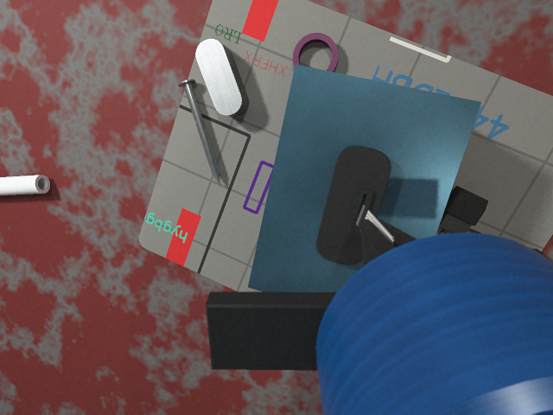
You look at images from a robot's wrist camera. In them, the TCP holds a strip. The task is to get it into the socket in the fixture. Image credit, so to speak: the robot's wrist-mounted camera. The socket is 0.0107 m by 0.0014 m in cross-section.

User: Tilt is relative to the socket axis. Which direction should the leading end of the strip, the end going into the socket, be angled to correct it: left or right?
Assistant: right
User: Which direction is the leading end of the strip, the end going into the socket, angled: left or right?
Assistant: left
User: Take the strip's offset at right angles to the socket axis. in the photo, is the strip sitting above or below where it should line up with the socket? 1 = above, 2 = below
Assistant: 2
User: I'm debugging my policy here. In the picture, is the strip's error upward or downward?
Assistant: Downward
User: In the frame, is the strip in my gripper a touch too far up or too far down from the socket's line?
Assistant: down
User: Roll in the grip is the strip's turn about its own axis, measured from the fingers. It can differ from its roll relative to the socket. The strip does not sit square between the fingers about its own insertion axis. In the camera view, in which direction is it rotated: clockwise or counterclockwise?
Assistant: Clockwise
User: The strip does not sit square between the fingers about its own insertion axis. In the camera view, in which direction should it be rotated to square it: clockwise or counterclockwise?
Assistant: Counterclockwise
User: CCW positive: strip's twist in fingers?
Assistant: -18°
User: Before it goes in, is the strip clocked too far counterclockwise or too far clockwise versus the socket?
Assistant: clockwise
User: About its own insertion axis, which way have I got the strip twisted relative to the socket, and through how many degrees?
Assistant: Clockwise, through 5 degrees.
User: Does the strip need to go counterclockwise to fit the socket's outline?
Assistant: Yes
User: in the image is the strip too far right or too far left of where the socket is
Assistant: too far left
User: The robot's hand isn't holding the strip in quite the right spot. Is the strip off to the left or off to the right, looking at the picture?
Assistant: It's off to the left.
